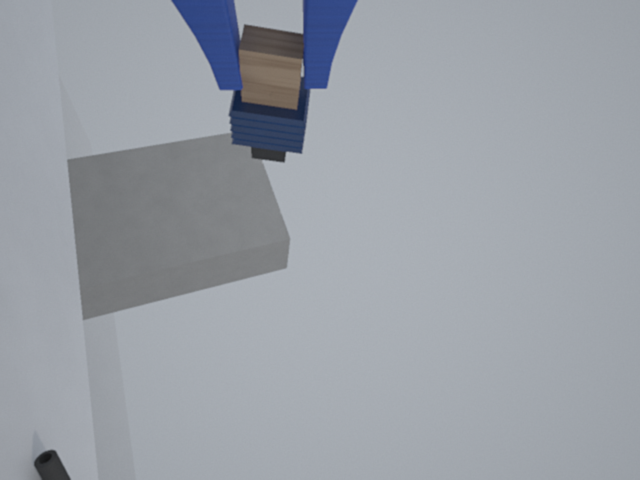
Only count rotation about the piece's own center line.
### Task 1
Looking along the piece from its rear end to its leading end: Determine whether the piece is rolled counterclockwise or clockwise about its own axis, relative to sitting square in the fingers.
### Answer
clockwise

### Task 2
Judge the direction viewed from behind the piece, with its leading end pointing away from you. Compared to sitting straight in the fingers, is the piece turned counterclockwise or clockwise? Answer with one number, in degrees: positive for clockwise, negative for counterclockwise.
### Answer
8

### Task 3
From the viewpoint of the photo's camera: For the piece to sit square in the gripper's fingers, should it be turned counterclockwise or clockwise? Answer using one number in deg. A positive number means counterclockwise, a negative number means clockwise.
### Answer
8

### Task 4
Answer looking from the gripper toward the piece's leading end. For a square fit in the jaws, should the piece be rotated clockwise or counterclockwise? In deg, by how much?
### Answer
counterclockwise, 8°
